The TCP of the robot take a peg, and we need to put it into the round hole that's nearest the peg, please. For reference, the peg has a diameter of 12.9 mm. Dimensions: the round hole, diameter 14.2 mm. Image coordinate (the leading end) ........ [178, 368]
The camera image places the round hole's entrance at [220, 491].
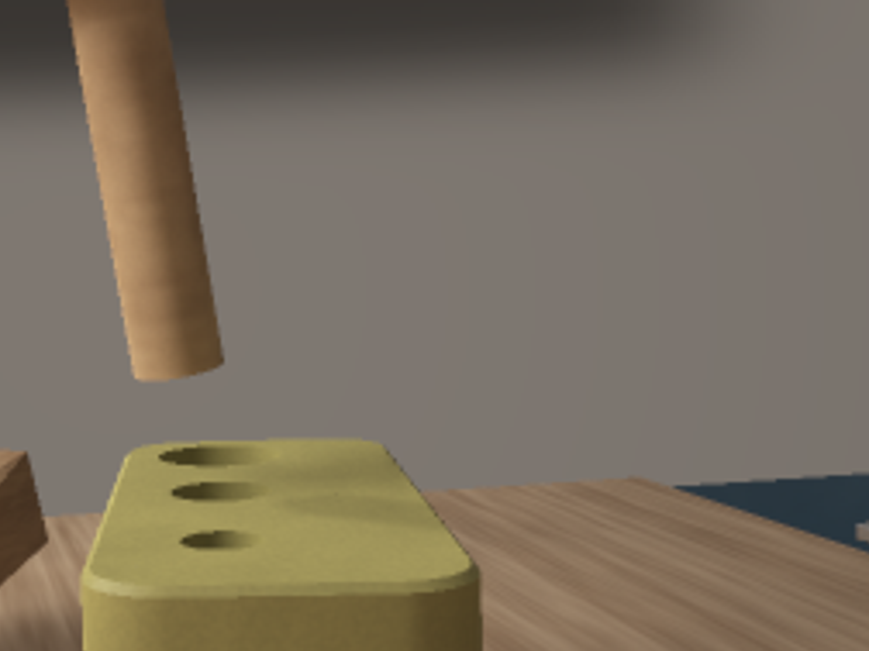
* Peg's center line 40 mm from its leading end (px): [130, 87]
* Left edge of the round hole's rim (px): [169, 492]
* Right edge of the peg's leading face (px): [224, 361]
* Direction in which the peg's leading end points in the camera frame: [0.17, 0.97, 0.14]
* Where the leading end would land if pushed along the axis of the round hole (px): [183, 490]
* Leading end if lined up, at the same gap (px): [216, 368]
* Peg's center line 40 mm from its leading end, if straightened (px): [169, 84]

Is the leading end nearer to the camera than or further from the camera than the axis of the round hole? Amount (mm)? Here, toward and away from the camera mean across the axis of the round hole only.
Can't tell exactly from this view: somewhere between 4.0 mm nearer and 7.0 mm further. A closer look or another angle would help.

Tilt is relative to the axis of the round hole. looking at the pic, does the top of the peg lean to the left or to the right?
left

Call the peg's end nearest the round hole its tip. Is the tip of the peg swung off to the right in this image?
Yes.

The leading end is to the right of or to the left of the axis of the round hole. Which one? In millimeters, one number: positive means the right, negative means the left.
-5.3

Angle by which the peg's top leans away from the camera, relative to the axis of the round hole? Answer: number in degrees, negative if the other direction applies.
-6.0

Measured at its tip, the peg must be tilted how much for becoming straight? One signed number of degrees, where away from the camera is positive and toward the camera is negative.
-6.0°
